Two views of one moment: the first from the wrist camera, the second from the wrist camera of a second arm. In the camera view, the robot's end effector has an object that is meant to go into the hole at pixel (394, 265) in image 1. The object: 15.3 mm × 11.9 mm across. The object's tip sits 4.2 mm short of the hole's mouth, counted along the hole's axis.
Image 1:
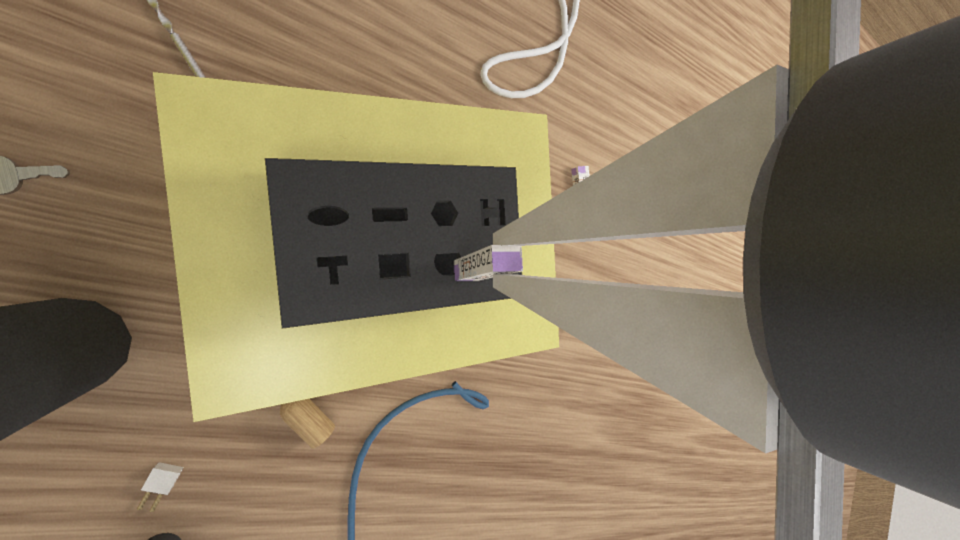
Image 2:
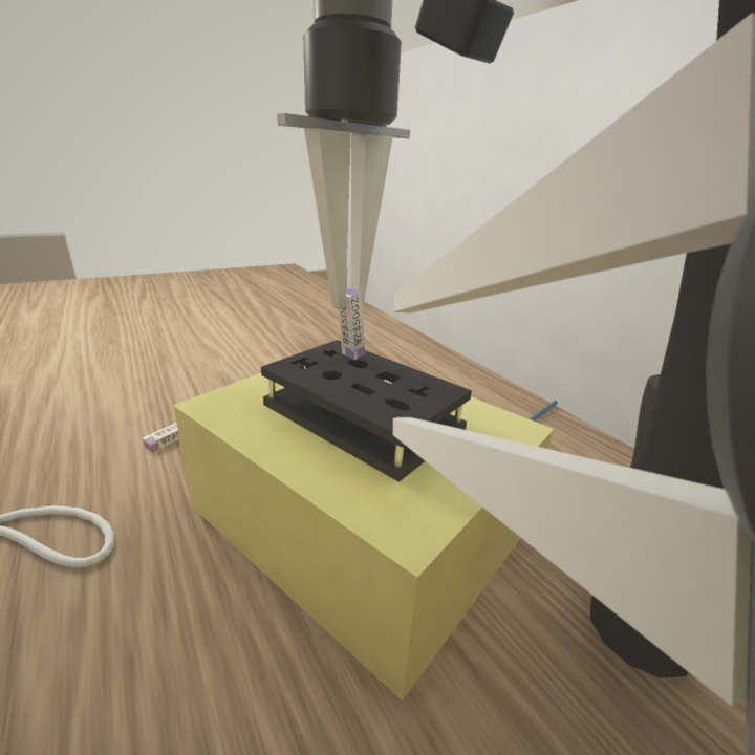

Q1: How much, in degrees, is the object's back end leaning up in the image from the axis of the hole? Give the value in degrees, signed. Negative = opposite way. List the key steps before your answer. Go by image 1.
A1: Leading end at (466,270)
50 mm back along its center line: (504,259)
If it were straight, that would be at (505,273)
The difference has a component of 14.3 px up in the image
At about 2.16 px/mm, that's 14.3 / 2.16 = 6.6 mm
Its back end leans asin(6.6 / 50) = 8° that way, so its leading end points down in the image
=> 8
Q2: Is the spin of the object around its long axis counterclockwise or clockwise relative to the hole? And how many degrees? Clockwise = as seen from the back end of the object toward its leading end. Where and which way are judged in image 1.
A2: Clockwise, 4°
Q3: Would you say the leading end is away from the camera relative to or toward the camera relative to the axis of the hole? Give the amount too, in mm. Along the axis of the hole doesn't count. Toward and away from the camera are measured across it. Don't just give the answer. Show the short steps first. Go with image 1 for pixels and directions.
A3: Image 1: leading end at (466,270), hole at (394,265)
Image 2: leading end at (353,354), hole at (387,376)
Let g be the gap along the axis, d the offset away from image 1's camera, and s the offset downward in image 1
s ≈ -1.0 mm
In image 1 it looks 41.9 mm out along the axis: 0.16 g + 0.99 d + 0.01 s = 41.9
In image 2 it looks 16.9 mm out along the axis: 0.9 g + 0.32 d + 0.3 s = 16.9
Solving: g = 4.3 mm, d = 41.6 mm
=> Away, 41.6 mm
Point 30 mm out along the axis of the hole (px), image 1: (405,266)
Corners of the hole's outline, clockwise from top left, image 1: (378,255), (408,253), (410,276), (380,278)
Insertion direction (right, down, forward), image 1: [-0.39, -0.03, 0.92]
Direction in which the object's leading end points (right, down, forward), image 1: [-0.38, 0.11, 0.92]
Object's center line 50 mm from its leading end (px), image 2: (349,296)
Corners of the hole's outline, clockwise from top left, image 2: (374,376), (384,370), (401,377), (390,383)
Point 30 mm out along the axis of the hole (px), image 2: (390,340)
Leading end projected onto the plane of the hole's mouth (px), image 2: (353,358)
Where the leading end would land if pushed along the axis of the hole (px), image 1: (464,270)
